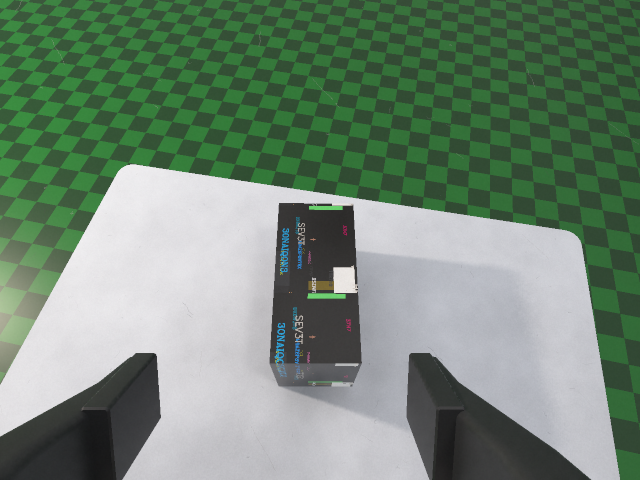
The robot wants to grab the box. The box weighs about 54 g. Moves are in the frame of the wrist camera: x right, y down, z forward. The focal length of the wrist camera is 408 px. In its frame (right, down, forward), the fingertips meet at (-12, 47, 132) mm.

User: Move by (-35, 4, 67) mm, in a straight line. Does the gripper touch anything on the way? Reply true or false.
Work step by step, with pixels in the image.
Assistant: Path of the gripper's tip: (283, 386) to (223, 344)
Height above the table: 110 mm to 50 mm
After 64 mm, a finger hits the box at (331, 363).
Answer: true

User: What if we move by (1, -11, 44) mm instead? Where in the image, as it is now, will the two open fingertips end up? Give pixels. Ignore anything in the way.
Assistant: (203, 323) and (388, 323)

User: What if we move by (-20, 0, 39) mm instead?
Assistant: (148, 352) and (340, 352)

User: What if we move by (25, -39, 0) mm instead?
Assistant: (238, 263) and (485, 264)

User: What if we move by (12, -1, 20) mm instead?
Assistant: (213, 365) and (428, 365)

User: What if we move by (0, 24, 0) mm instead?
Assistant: (159, 462) and (407, 461)

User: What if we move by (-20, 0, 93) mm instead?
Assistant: (189, 325) and (334, 325)
